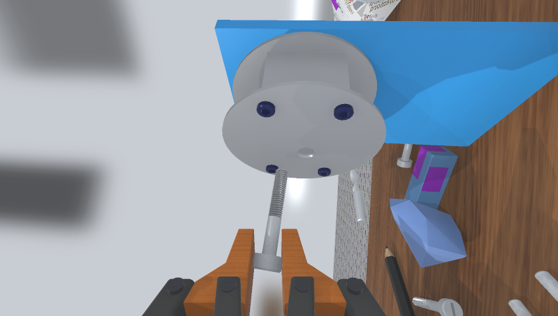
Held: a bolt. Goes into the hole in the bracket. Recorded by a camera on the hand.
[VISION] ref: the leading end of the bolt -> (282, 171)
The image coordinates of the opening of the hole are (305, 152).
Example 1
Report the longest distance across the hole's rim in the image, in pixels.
15
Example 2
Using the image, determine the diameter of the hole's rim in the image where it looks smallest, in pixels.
8
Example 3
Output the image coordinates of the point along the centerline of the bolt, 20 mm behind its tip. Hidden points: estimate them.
(275, 213)
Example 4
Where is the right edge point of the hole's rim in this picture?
(313, 153)
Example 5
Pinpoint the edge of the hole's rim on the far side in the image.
(305, 156)
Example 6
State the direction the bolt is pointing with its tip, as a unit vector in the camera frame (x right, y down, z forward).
[0.16, -0.88, 0.44]
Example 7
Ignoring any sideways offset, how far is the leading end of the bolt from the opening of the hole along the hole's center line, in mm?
7.4 mm
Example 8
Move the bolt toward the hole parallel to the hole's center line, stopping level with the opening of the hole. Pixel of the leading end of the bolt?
(283, 157)
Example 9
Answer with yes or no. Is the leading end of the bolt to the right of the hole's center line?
No
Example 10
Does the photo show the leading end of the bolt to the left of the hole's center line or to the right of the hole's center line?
Left
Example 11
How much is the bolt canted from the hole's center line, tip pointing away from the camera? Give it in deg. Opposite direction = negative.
-3
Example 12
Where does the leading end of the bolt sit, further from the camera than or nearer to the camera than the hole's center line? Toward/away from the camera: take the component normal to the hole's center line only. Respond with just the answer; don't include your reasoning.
Further
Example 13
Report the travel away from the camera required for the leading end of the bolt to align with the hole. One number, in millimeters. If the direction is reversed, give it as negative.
-5.2
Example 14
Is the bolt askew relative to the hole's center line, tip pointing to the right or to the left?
Right
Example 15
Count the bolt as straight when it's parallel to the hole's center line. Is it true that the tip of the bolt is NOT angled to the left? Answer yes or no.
yes
